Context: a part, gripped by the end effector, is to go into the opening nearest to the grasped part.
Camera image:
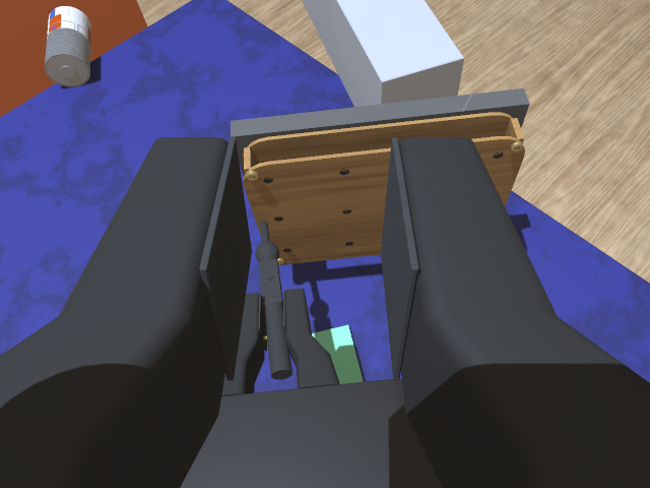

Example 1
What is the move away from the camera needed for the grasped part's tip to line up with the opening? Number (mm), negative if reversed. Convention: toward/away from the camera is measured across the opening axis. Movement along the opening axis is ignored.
0.5
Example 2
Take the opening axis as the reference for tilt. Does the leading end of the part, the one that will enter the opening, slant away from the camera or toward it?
away
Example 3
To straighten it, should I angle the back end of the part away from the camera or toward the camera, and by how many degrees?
Away from the camera, 9 degrees
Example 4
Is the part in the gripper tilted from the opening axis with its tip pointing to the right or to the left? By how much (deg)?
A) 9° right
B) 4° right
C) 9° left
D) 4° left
D
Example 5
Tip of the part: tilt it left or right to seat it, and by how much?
Right by 4°
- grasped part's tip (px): (263, 222)
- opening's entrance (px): (278, 218)
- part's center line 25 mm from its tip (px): (268, 261)
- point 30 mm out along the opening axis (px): (281, 271)
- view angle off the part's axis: 48°
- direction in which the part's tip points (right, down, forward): [-0.16, -0.77, 0.62]
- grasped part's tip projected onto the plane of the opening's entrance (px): (263, 218)
